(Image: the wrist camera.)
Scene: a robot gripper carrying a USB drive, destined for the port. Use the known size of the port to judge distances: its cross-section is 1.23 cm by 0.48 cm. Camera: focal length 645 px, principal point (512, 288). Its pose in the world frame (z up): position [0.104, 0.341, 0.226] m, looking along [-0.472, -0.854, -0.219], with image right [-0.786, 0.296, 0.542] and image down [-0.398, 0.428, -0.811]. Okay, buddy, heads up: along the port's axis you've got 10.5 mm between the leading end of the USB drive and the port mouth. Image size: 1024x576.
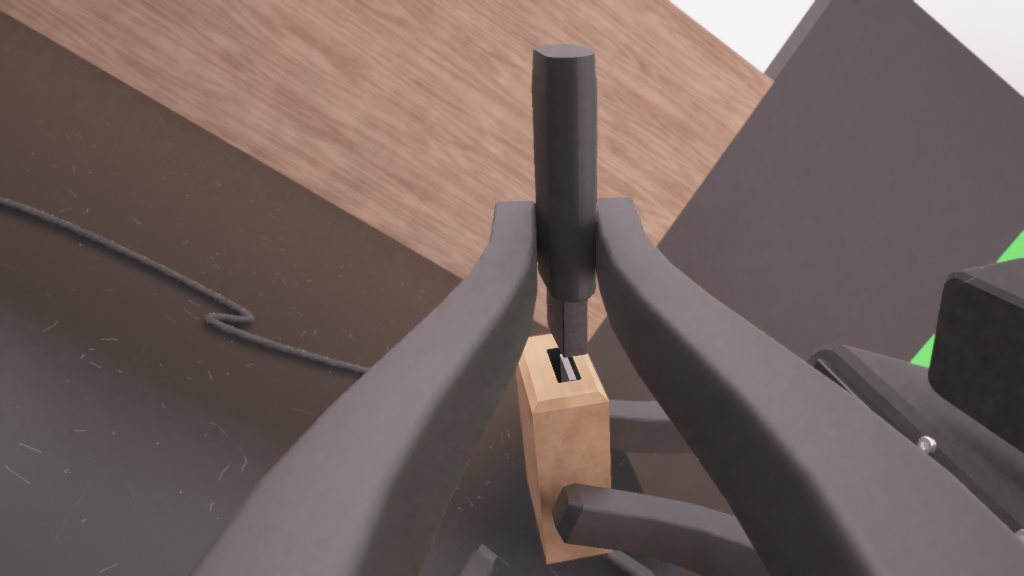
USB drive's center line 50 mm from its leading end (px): (563, 58)
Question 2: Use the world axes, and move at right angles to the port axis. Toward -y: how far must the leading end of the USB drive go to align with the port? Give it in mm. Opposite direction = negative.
+7.1
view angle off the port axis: 54.9°
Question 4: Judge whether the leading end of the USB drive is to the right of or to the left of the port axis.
right
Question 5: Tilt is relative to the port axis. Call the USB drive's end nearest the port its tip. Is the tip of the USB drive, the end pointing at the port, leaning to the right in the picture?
No
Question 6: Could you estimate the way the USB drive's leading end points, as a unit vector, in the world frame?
[-0.61, -0.01, -0.79]
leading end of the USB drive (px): (566, 339)
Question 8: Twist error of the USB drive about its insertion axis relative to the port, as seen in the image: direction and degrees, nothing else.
counterclockwise 3.3°
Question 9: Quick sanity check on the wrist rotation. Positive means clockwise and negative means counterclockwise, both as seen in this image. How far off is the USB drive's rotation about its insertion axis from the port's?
-3.3°
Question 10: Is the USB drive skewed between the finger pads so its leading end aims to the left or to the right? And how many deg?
0.0°
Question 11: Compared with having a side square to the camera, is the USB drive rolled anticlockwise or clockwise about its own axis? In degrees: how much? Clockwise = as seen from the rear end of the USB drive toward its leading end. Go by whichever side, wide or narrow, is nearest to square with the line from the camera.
anticlockwise, 15.4°
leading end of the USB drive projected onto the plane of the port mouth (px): (569, 384)
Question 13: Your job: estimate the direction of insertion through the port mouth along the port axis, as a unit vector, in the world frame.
[-0.64, 0.00, -0.77]
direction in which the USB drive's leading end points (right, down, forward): [0.05, 0.88, 0.47]
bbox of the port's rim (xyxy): [546, 345, 581, 383]
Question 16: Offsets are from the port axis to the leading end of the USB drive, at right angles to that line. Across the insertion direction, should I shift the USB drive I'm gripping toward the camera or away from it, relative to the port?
I should shift it away from the camera.
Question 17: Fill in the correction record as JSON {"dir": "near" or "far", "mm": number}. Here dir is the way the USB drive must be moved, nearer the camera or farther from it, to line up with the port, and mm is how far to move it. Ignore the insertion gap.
{"dir": "far", "mm": 7.2}
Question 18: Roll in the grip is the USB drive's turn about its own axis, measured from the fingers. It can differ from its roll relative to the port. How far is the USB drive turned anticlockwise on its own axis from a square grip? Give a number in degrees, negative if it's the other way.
+13.6
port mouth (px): (563, 363)
